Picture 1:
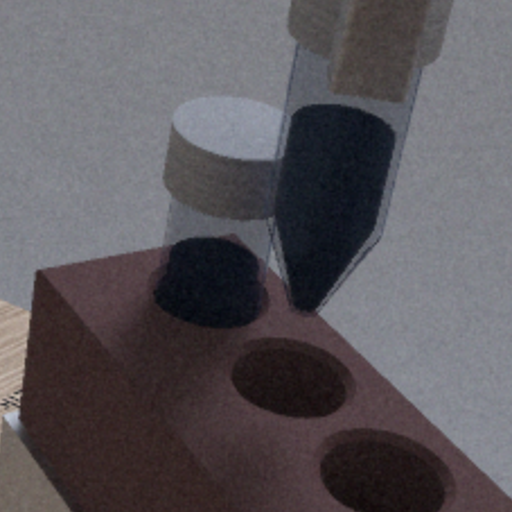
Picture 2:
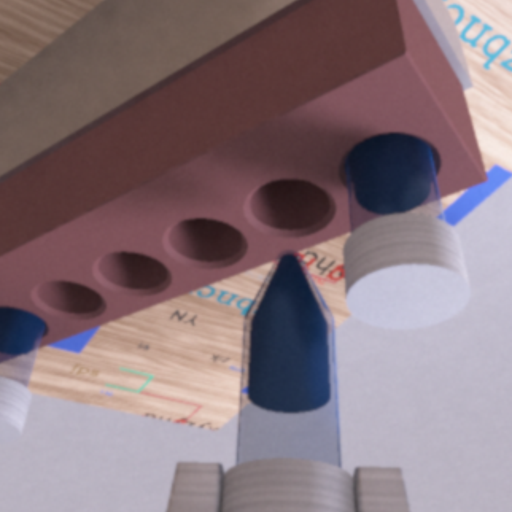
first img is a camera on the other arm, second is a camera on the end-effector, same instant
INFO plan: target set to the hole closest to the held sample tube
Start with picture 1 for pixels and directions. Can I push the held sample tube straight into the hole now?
Yes. It's lined up and straight, so push it straight in.
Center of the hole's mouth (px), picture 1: (289, 376)
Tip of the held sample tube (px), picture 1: (304, 308)
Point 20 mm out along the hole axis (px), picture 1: (311, 278)
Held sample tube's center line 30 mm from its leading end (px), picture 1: (338, 150)
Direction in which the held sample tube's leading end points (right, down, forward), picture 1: [-0.10, 0.86, 0.50]
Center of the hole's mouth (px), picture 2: (289, 209)
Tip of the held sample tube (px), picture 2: (289, 255)
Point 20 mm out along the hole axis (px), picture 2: (289, 278)
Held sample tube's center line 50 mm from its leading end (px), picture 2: (288, 482)
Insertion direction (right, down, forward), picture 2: [0.04, -0.76, 0.64]
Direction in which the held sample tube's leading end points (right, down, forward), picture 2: [0.04, -0.76, 0.65]
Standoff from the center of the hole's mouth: 14 mm
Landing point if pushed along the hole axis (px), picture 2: (289, 209)
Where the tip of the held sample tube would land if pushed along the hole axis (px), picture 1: (289, 376)

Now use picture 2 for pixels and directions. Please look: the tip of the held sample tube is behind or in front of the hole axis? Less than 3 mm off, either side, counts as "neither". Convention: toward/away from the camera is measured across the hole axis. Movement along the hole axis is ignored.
neither
